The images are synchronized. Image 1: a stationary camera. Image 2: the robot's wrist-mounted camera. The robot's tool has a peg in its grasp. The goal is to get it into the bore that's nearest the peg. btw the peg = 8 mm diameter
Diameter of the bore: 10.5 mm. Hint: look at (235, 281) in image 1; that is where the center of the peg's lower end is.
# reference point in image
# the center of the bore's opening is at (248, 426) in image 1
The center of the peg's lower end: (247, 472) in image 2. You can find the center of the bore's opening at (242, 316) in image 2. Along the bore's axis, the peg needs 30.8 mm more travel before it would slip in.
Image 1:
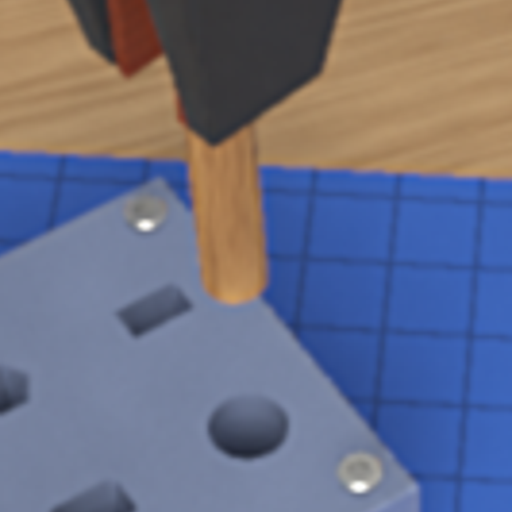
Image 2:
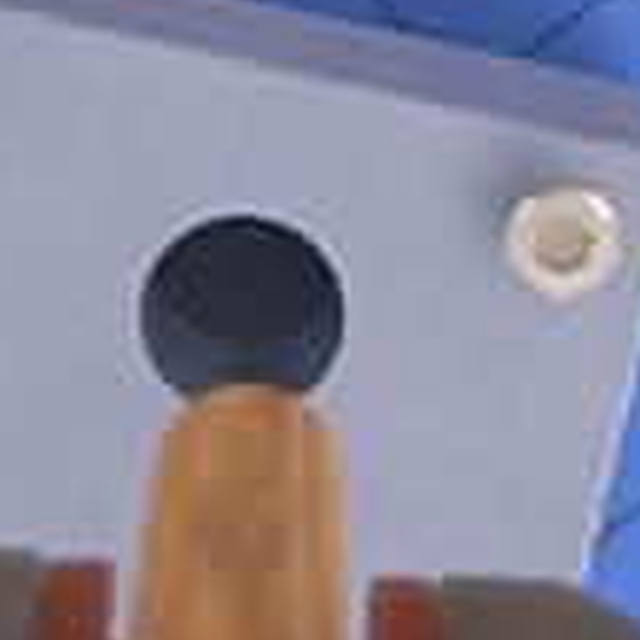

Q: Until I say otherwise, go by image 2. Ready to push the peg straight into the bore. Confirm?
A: Yes. It's lined up and straight, so guide it straight in.
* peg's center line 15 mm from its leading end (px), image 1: (226, 200)
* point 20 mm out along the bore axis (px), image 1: (238, 331)
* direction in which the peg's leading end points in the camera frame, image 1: [-0.04, 0.55, 0.83]
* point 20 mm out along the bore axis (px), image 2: (235, 406)
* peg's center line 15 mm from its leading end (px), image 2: (242, 569)
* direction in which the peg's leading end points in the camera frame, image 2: [0.03, -0.24, 0.97]
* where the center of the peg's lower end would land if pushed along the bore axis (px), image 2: (255, 323)
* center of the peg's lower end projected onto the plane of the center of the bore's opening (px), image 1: (250, 431)
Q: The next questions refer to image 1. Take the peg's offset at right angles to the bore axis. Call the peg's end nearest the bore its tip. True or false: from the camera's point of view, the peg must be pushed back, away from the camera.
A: True
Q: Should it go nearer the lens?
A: No
